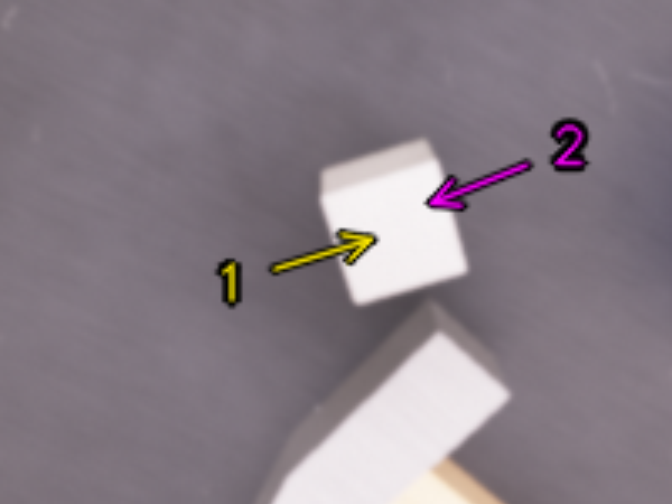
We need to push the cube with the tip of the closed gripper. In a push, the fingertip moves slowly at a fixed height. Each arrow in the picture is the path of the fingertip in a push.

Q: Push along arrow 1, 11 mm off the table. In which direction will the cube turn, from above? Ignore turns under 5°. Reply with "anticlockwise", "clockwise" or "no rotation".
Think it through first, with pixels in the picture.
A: The push goes from [274, 269] to [370, 239].
In the picture, it goes mostly right.
The center of mass is at [391, 219]. Projected to the push's height, it's at [390, 215].
The push's line passes below the center of mass.
Pushing right, below the center of mass, turns it counterclockwise.
Answer: anticlockwise
